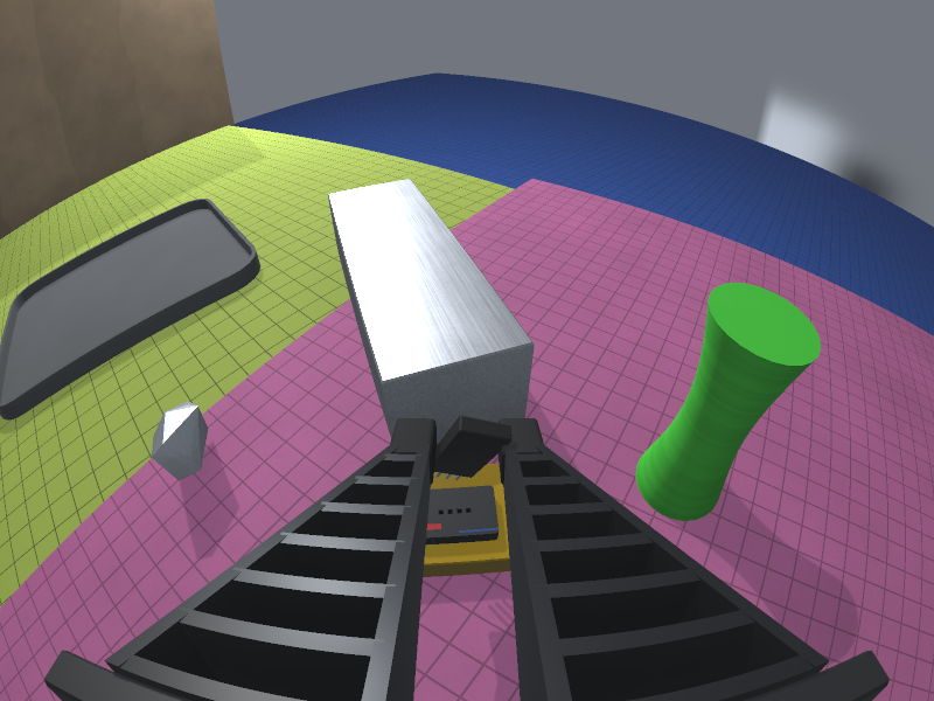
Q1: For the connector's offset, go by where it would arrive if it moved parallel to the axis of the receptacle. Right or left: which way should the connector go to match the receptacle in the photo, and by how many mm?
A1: Right, 2.7 mm
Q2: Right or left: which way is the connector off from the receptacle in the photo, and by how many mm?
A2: Left, 2.7 mm
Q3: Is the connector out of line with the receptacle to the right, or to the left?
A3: left
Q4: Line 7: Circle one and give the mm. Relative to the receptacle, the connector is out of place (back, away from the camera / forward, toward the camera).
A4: Back, away from the camera, 2.7 mm
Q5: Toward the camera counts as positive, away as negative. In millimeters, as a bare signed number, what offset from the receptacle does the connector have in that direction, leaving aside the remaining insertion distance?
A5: -2.7
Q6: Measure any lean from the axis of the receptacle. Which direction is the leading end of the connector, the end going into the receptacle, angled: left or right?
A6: left
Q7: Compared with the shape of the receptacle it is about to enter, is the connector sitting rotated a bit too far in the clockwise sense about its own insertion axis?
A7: Yes
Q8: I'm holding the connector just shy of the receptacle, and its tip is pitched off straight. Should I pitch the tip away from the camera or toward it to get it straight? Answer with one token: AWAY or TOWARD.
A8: TOWARD
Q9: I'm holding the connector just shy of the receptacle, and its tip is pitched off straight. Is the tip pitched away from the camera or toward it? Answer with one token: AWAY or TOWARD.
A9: AWAY
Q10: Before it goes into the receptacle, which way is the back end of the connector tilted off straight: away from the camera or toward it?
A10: The back end is tilted 14.0° toward the camera.
